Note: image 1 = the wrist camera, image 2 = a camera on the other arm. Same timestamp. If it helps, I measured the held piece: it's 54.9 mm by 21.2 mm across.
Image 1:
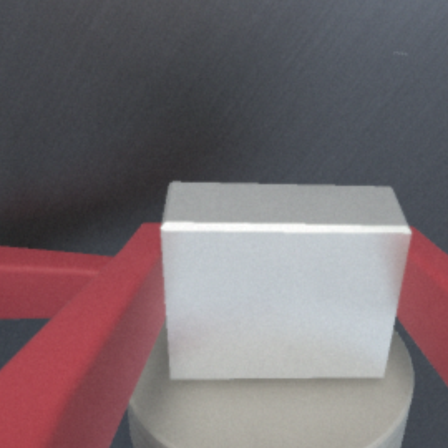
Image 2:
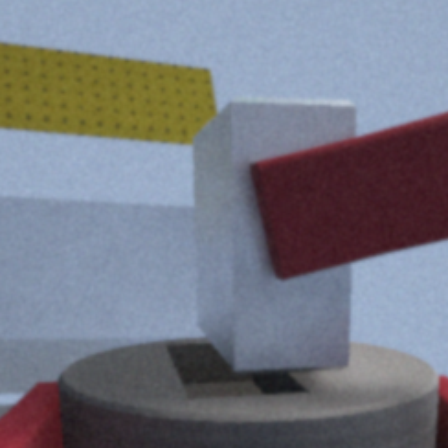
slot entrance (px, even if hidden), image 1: (275, 344)
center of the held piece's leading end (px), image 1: (276, 353)
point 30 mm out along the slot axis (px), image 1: (279, 256)
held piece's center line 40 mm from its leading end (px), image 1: (284, 226)
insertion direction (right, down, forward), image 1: [-0.06, 0.83, 0.56]
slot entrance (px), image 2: (226, 364)
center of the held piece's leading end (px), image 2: (261, 347)
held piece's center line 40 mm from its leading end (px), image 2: (260, 152)
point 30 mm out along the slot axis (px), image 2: (223, 221)
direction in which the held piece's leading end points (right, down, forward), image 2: [0.00, 0.97, 0.25]
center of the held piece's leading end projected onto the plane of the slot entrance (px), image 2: (261, 363)
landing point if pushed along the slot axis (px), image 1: (276, 362)
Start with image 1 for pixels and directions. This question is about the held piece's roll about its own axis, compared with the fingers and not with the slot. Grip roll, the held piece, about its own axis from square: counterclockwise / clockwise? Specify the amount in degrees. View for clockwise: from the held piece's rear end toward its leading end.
0 degrees
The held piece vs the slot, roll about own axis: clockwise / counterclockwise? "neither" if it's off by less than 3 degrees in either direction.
neither
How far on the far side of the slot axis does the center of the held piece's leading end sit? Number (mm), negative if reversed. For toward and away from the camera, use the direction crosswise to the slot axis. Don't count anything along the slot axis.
-7.7
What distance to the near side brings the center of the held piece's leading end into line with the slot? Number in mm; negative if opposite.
-7.7
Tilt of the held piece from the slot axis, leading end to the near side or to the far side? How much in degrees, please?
0 degrees
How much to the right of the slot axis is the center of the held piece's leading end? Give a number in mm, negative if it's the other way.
0.6
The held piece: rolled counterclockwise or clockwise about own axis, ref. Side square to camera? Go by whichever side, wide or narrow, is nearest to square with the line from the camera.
counterclockwise
